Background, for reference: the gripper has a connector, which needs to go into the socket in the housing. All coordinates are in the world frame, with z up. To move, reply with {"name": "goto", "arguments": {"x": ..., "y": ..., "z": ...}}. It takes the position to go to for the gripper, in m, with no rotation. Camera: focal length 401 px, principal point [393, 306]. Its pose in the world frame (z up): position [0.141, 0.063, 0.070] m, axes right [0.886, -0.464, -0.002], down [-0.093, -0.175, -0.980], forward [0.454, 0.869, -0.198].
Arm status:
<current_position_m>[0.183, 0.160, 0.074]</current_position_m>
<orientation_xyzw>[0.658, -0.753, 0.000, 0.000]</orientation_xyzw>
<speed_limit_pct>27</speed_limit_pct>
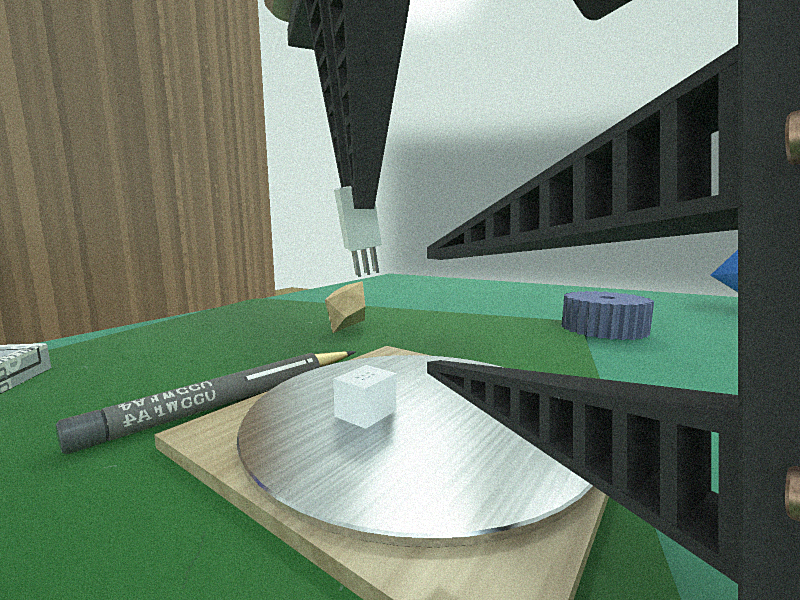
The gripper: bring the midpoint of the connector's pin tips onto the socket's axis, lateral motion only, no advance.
{"name": "goto", "arguments": {"x": 0.189, "y": 0.176, "z": 0.074}}
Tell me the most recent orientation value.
[0.658, -0.753, 0.000, 0.000]
